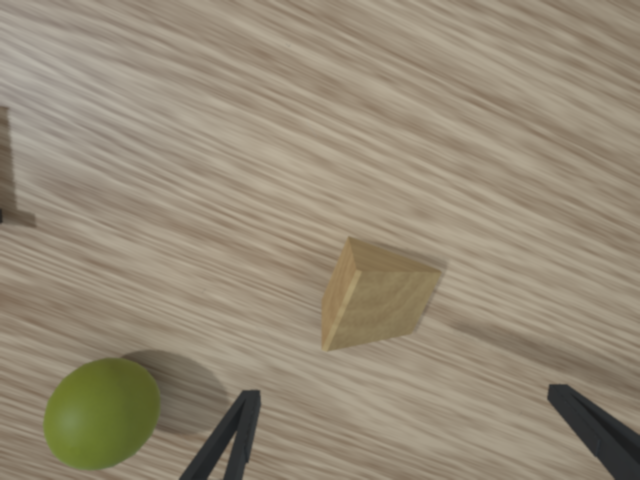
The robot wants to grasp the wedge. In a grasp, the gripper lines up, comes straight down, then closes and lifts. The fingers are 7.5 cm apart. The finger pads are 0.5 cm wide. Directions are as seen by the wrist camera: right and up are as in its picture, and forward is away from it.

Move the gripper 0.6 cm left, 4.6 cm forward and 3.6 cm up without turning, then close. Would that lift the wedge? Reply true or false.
false

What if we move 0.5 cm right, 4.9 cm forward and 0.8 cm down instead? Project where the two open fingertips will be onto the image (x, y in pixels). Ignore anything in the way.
(293, 368) and (488, 364)

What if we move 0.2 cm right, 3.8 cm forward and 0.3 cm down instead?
(281, 363) and (492, 358)
